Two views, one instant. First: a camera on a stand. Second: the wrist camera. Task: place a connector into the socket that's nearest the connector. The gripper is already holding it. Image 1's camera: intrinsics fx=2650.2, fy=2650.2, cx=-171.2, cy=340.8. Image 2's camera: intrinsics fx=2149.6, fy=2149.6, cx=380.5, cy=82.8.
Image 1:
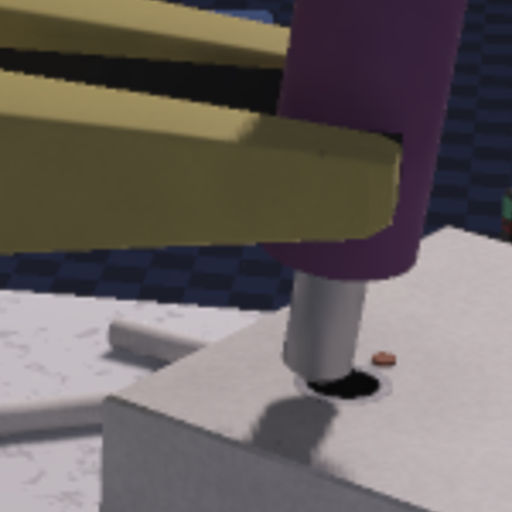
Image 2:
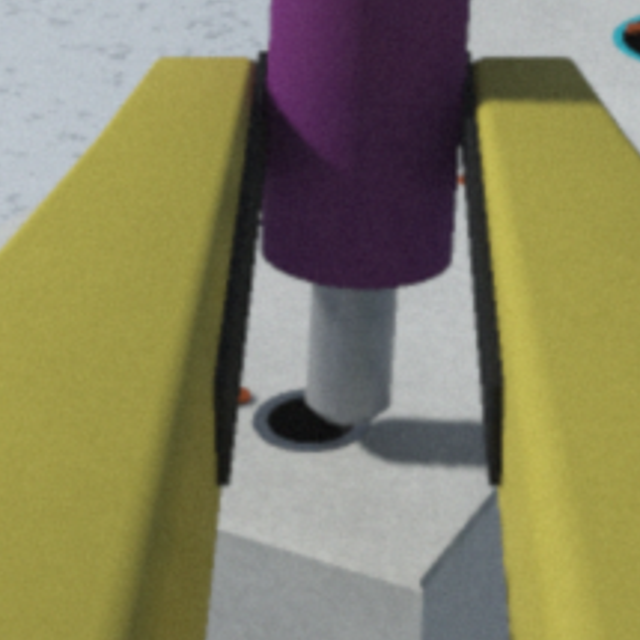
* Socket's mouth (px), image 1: (343, 383)
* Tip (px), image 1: (315, 371)
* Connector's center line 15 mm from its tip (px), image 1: (345, 198)
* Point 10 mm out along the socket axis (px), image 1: (351, 266)
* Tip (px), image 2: (347, 411)
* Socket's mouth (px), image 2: (311, 420)
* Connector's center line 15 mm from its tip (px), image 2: (359, 192)
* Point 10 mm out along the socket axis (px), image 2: (309, 285)
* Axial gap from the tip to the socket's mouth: 1.9 mm
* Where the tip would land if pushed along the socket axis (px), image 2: (347, 436)
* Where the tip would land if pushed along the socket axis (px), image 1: (313, 393)

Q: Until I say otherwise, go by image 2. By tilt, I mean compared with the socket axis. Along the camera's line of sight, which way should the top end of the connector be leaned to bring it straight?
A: Toward the camera

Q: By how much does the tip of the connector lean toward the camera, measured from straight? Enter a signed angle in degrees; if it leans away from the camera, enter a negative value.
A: 6°

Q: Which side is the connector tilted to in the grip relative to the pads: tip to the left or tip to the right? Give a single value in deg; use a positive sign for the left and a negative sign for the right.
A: 3

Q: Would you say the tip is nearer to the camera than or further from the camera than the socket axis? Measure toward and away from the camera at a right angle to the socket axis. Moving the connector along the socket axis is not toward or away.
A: Nearer

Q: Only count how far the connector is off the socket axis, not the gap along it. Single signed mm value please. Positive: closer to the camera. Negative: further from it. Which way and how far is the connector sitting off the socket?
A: 2.0

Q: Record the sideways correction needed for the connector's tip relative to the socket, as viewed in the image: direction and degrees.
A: Right, 3°
